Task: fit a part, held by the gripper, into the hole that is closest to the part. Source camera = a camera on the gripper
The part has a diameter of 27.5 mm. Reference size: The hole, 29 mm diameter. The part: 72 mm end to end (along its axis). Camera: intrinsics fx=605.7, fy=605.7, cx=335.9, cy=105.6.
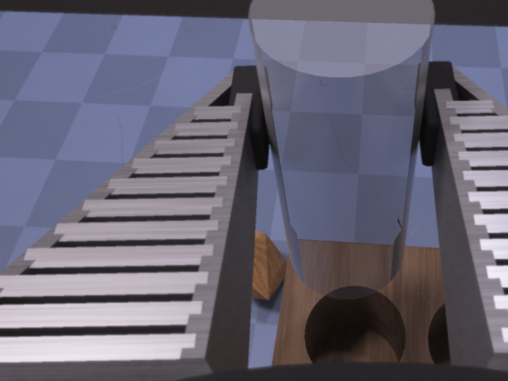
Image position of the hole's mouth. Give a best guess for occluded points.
(355, 333)
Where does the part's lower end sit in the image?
(346, 245)
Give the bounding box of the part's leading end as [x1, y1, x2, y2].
[294, 201, 398, 295]
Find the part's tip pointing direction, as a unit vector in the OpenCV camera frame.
[0.02, 0.66, 0.75]
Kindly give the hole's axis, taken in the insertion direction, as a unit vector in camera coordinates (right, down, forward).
[0.02, 0.66, 0.75]
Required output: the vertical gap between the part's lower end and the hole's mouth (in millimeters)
43.6
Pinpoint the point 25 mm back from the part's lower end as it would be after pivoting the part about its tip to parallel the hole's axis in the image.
(345, 186)
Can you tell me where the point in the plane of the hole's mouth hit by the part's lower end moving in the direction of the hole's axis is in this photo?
(348, 317)
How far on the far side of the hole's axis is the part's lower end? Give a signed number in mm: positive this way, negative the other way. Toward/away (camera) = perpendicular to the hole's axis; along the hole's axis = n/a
4.6
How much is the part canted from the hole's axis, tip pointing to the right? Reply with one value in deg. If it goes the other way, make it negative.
0
